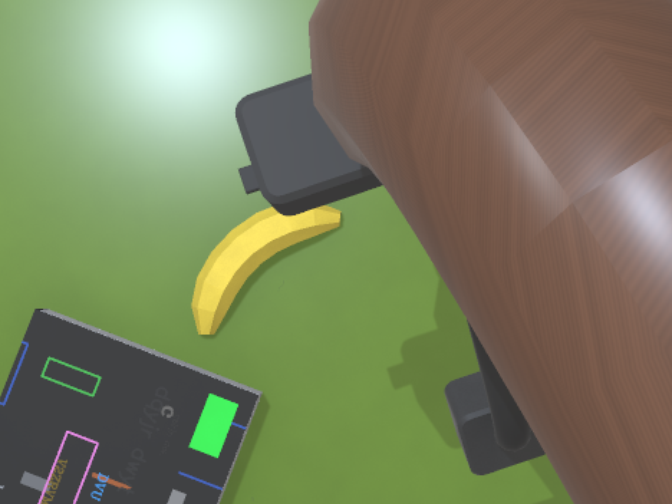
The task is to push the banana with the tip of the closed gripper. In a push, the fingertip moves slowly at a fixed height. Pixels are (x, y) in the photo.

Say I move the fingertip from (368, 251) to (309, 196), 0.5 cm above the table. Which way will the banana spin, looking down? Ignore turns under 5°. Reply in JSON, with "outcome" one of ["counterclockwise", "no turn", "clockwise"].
{"outcome": "counterclockwise"}
